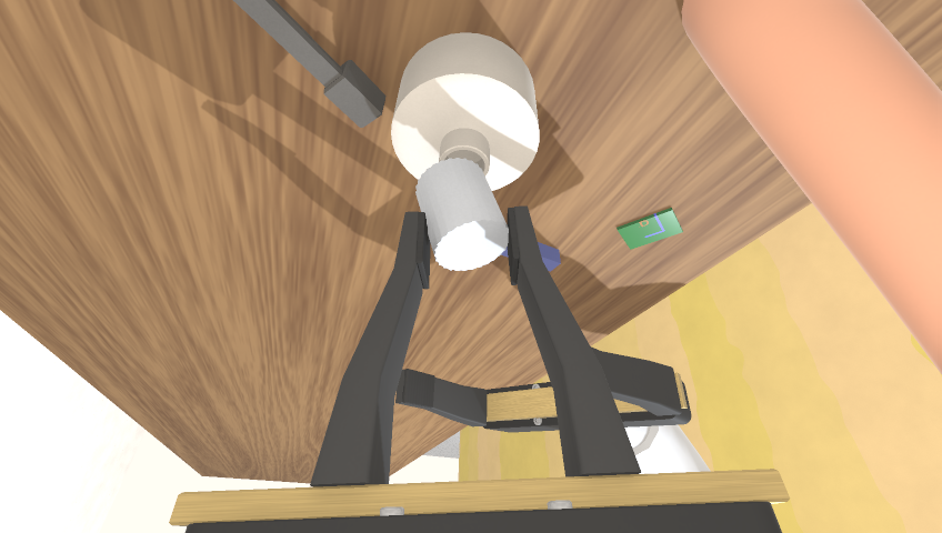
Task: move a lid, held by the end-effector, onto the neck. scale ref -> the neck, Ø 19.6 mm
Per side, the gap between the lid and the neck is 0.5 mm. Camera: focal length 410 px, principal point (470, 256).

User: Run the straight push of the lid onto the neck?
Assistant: No. Swing the lid's rear end 18 deg to the left, pivoting on its leading end. Move the lid 4.6 mm to the right. Then push it straight on.

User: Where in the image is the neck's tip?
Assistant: (464, 166)

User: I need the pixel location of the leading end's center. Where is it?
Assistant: (450, 186)

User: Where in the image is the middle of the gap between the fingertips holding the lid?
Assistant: (467, 224)

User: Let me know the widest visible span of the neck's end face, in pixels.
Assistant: 51 px

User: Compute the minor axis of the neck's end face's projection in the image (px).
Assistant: 39 px

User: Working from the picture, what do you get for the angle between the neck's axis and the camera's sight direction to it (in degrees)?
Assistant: 42 deg

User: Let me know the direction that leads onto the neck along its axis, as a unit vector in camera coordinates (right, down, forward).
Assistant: [0.02, -0.81, 0.58]

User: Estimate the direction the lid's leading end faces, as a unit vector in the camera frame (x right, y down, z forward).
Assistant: [-0.28, -0.78, 0.56]

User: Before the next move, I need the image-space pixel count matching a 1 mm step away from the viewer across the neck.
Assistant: 2.0

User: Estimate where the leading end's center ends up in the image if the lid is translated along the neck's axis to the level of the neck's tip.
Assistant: (451, 165)
